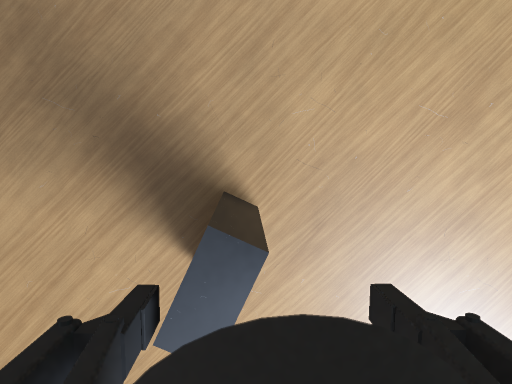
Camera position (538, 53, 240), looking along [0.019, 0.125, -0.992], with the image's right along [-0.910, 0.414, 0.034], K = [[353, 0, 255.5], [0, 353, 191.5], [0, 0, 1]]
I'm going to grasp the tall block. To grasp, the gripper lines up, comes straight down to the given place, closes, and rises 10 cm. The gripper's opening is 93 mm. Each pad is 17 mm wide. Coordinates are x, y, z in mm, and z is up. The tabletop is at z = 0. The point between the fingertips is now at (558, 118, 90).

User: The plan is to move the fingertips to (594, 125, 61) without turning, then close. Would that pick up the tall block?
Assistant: No

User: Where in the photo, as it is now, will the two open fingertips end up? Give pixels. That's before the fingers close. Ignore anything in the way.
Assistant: (116, 318) and (293, 317)
